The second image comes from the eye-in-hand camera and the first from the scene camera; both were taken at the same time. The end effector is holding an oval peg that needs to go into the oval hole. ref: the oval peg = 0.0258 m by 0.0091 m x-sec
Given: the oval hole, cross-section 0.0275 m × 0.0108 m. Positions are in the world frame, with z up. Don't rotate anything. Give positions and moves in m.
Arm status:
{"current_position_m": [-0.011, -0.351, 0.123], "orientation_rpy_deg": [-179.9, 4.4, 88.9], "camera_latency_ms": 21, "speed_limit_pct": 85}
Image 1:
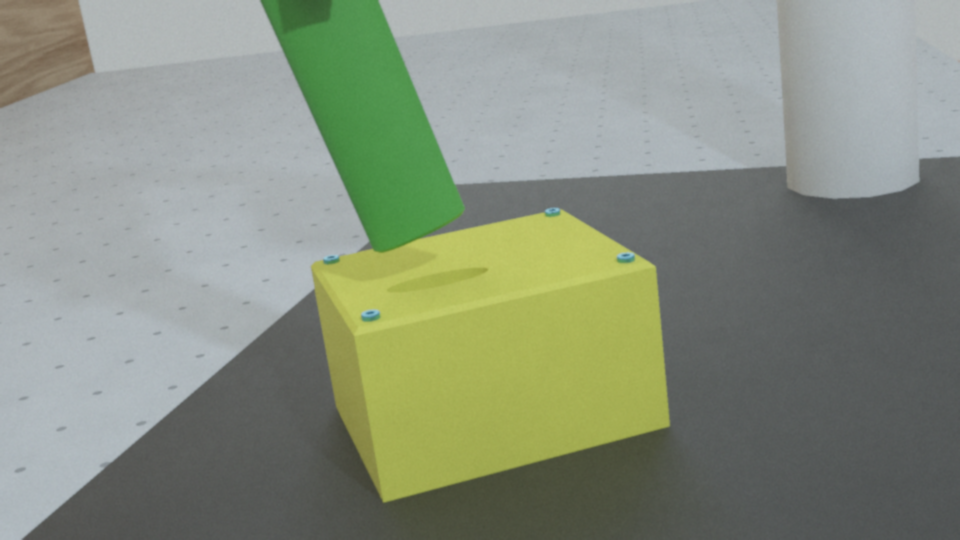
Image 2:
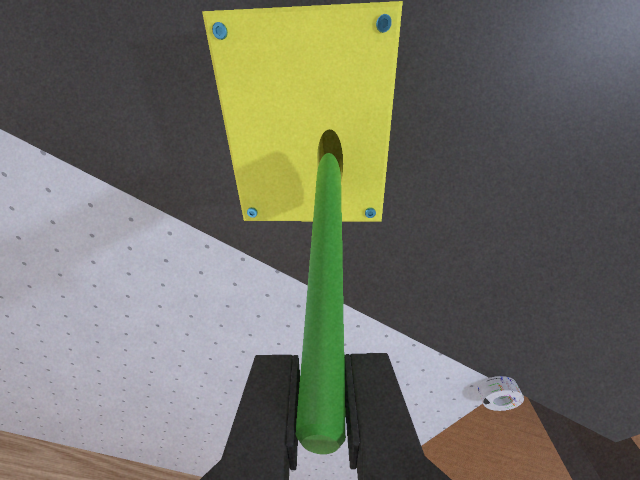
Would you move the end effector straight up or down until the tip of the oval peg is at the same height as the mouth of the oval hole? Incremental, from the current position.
[0.000, 0.000, -0.013]
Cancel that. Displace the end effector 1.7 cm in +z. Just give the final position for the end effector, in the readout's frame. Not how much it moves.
[-0.011, -0.351, 0.140]
